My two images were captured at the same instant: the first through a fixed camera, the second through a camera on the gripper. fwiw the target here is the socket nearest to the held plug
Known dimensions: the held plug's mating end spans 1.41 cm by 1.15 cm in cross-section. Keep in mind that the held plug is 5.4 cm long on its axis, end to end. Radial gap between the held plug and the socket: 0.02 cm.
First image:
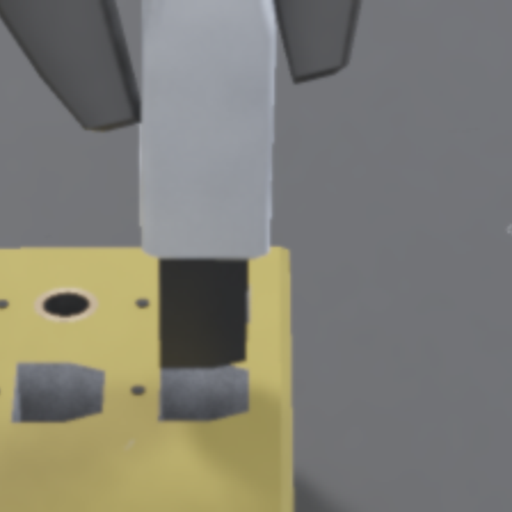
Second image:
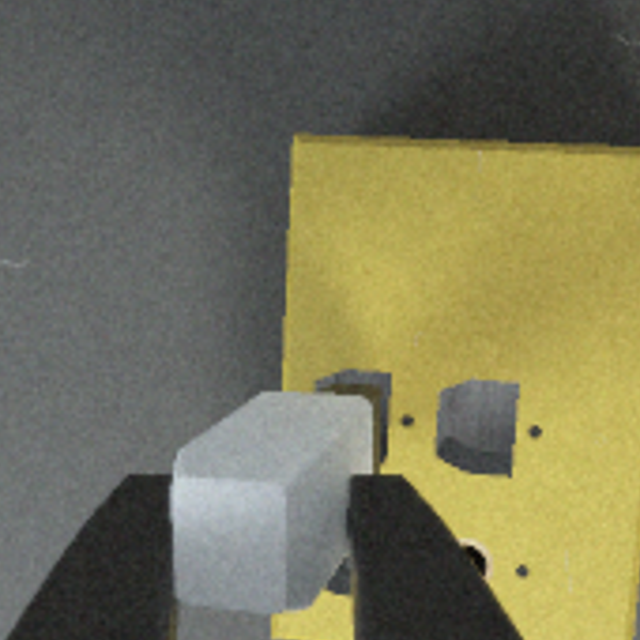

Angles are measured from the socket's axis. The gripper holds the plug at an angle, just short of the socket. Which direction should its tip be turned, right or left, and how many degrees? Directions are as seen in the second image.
Left, 2.6 degrees

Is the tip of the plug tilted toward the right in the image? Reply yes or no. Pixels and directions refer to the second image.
yes

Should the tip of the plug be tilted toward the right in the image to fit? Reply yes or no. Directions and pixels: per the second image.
no

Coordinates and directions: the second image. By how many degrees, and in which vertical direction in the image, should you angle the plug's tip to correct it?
2.9° down

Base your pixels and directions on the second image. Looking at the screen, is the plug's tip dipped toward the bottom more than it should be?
No
